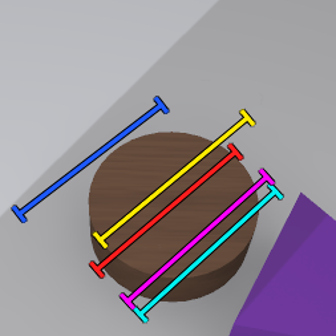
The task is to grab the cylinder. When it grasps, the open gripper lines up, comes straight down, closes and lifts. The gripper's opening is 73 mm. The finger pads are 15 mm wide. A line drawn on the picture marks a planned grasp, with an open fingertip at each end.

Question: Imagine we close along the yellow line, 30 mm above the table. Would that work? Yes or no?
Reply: No
